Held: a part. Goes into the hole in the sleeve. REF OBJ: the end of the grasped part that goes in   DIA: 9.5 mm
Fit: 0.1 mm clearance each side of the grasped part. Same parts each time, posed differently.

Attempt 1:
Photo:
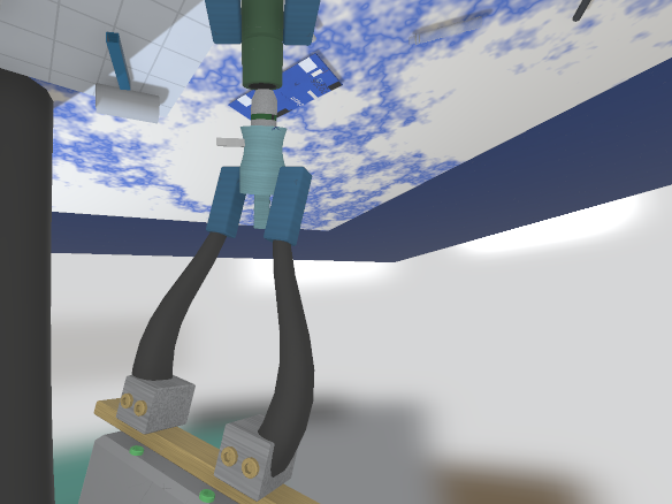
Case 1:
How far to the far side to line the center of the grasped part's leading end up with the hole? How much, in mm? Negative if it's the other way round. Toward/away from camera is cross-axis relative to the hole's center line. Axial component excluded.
2
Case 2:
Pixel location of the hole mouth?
(262, 86)
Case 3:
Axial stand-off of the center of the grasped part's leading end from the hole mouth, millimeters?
2 mm

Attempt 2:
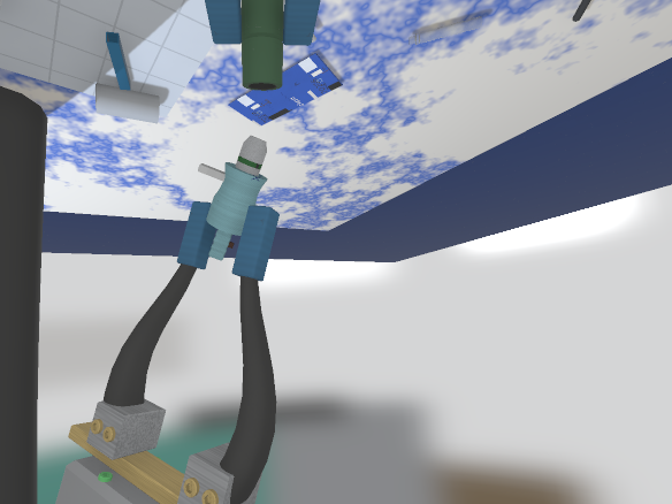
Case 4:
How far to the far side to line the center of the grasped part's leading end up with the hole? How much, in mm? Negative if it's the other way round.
1
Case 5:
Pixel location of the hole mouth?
(262, 86)
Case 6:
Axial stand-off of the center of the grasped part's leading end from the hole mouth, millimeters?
18 mm

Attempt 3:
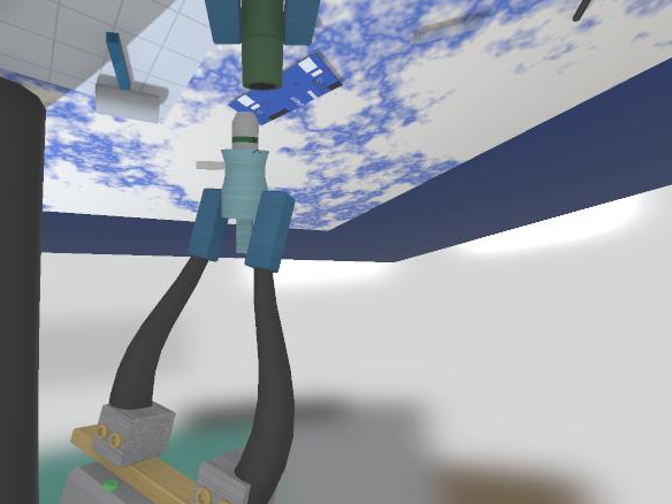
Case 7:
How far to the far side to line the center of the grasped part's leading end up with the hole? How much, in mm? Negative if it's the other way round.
7
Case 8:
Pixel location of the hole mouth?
(262, 86)
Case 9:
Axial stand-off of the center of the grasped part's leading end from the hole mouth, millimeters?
10 mm

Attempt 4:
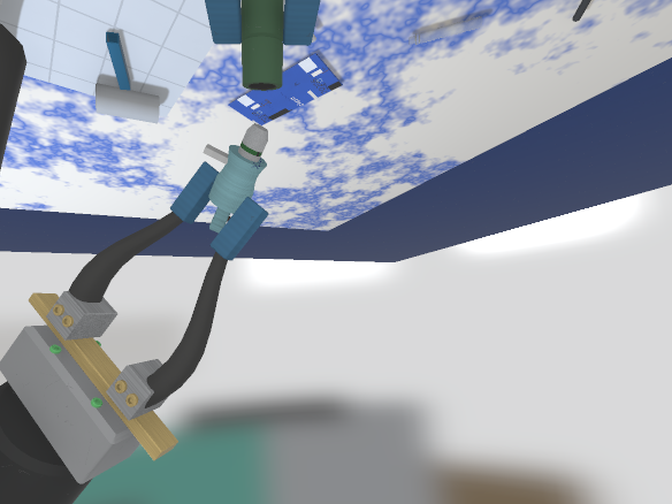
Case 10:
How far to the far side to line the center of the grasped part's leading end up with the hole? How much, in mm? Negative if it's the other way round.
-10
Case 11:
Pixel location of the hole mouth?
(262, 86)
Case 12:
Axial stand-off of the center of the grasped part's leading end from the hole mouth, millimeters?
13 mm

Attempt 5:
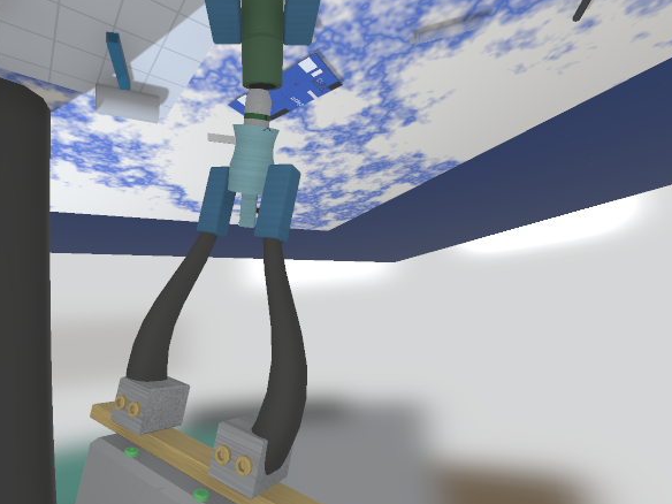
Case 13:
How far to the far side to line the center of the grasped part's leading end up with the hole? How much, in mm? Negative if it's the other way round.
1
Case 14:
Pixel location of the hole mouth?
(262, 86)
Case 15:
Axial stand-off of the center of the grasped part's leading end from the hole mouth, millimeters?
2 mm

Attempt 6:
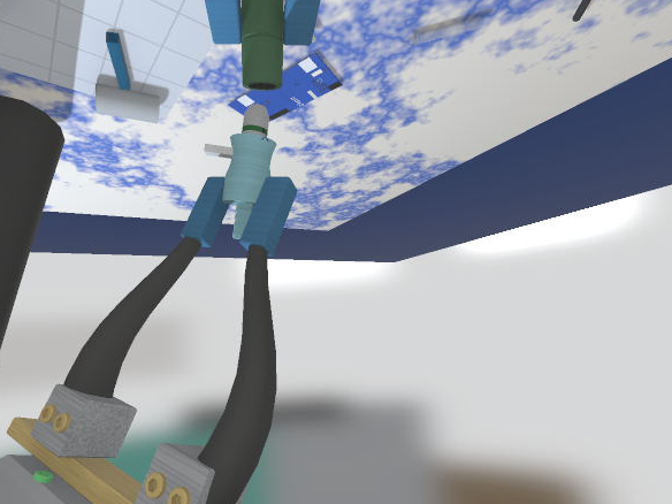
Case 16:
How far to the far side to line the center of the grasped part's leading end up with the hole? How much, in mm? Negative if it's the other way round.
-1
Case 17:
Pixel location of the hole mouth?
(262, 86)
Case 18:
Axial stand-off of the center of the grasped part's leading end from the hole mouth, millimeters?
7 mm
